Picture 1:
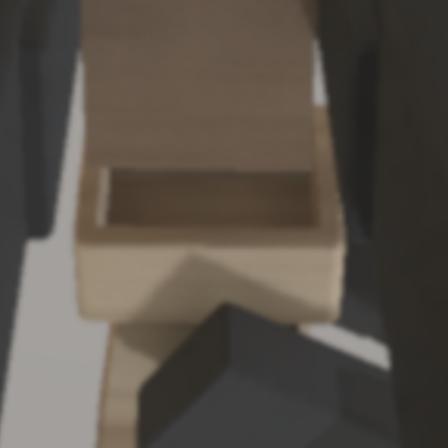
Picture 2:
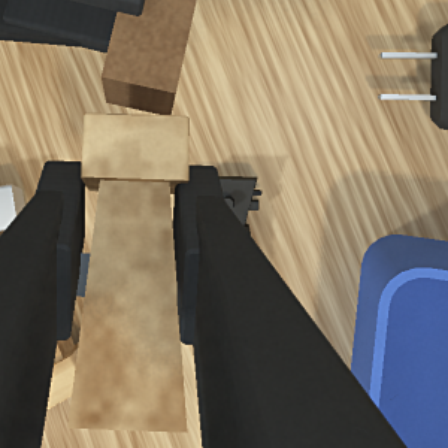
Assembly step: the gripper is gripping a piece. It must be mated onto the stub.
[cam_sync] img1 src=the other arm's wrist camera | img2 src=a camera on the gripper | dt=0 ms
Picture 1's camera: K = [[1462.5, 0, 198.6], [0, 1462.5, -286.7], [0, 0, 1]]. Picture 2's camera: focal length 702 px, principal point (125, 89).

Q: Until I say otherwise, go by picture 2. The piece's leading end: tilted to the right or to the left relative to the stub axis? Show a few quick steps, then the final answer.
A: Leading end at (136, 127)
50 mm back along its center line: (127, 409)
If it were straight, that would be at (72, 401)
The difference has a component of 56.0 px to the right
At about 5.74 px/mm, that's 56.0 / 5.74 = 9.8 mm
Its rear end leans asin(9.8 / 50) = 11° that way, so its leading end points to the left
=> Left

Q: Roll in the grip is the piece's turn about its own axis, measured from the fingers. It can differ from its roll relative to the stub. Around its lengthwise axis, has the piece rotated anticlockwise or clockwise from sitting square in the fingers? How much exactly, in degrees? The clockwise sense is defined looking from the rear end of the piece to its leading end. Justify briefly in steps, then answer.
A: Across its leading end, its midline runs from (88, 126) to (184, 128)
Square in the fingers, that would run from (88, 125) to (184, 129)
So it's rolled about 0°
=> 0°

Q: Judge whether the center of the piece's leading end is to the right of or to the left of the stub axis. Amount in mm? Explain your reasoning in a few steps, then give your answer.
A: Leading end at (136, 127), stub at (138, 98)
Gap along the axis ≈ 5.8 mm
Pushed straight on, it lands at (143, 98)
Its miss has a component of 4.6 px to the right
Scale that way ≈ 5.17 px/mm
Offset = 4.6 / 5.17 = 0.9 mm
=> 0.9 mm right

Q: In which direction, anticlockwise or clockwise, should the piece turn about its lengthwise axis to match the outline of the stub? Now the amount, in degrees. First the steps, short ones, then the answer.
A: Across its leading end, its midline runs from (88, 126) to (184, 128)
Matched to the stub, that would run from (88, 126) to (184, 128)
So it's rolled about 0°
=> 0°

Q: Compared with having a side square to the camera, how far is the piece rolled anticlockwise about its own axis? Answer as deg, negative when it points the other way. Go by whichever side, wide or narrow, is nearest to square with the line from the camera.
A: 0

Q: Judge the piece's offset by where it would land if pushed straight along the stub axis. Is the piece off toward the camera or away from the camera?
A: toward the camera

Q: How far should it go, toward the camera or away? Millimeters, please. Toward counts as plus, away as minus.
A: -0.9 mm
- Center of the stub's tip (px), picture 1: (200, 125)
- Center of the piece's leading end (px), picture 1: (209, 169)
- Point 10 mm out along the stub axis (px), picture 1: (200, 210)
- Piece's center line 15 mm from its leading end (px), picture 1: (208, 269)
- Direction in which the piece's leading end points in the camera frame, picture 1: [0.00, -0.86, -0.51]
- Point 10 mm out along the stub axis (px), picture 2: (126, 148)
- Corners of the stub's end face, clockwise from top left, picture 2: (101, 76), (176, 93), (170, 117), (106, 102)
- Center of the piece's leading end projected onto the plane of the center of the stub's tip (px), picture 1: (209, 119)
